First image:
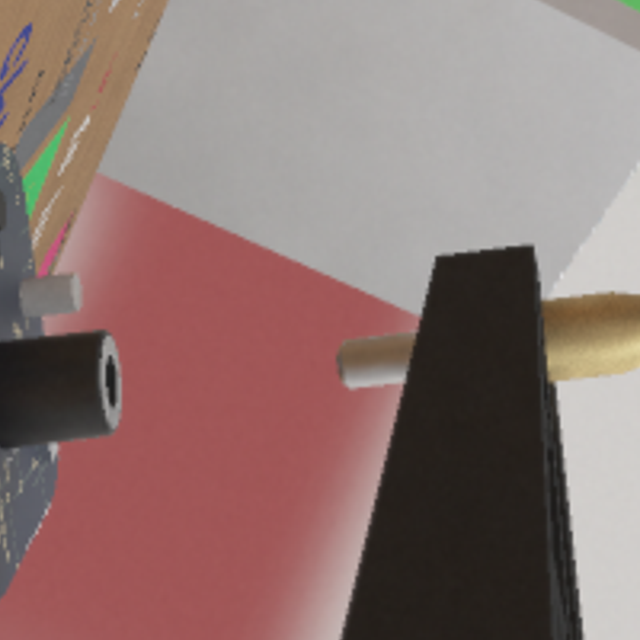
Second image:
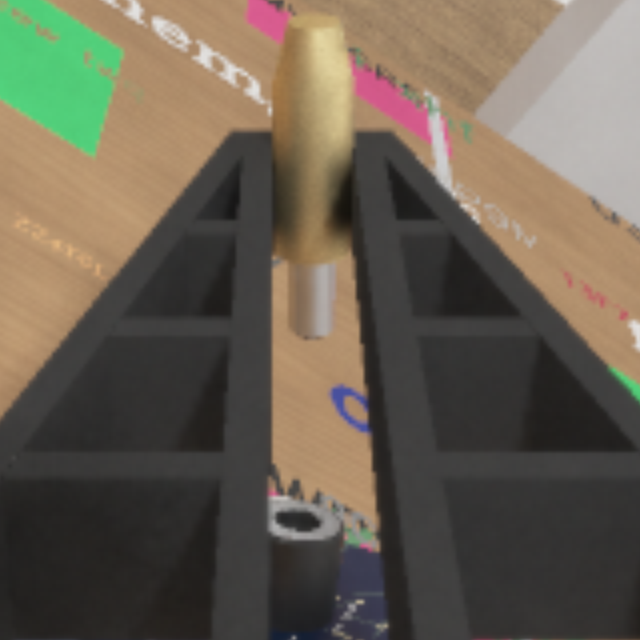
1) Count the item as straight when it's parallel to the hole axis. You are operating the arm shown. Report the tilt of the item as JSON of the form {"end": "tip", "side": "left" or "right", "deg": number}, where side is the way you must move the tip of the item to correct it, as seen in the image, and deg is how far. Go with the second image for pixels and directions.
{"end": "tip", "side": "left", "deg": 6}
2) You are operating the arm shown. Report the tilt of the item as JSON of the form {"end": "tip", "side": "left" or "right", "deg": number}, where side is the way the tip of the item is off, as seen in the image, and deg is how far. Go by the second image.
{"end": "tip", "side": "right", "deg": 6}
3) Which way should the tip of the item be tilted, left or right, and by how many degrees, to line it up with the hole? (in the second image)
Left, 6 degrees
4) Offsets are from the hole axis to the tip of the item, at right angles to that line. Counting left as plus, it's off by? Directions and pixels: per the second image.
1 mm
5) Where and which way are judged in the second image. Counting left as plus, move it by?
-1 mm
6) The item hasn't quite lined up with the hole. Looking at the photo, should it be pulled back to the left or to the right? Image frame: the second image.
It should be pulled back to the right.
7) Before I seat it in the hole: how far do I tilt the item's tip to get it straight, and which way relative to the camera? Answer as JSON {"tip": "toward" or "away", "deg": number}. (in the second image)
{"tip": "toward", "deg": 8}
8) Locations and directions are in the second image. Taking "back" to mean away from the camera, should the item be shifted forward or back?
back
